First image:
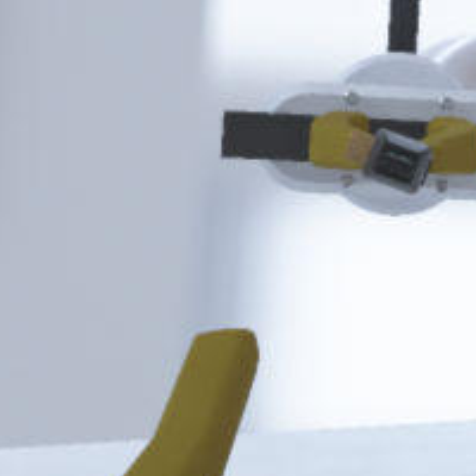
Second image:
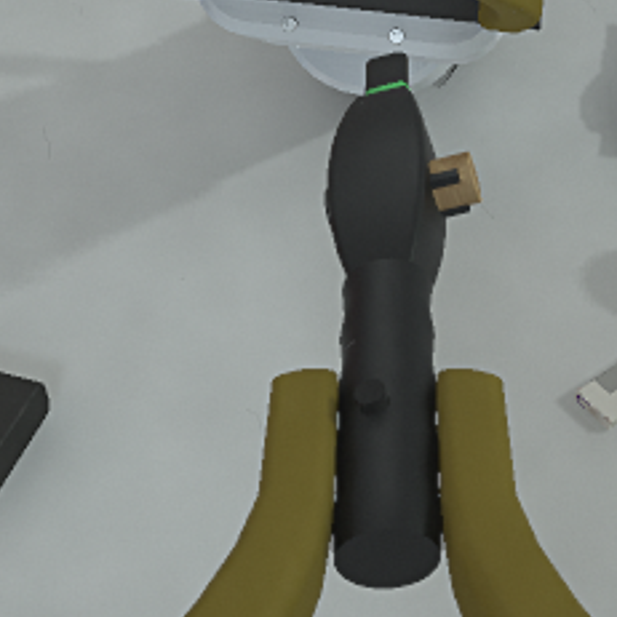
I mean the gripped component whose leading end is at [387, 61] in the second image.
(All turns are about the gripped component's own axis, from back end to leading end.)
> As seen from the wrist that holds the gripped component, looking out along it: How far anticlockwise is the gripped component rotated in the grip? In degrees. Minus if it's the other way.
17

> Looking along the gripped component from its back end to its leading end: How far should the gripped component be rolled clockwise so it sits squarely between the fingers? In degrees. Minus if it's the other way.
17

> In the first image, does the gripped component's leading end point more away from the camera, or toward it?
toward

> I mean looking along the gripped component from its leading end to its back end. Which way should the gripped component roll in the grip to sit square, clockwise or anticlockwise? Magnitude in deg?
17 degrees anticlockwise

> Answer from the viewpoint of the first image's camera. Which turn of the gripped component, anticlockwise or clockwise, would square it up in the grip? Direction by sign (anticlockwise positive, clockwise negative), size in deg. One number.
17
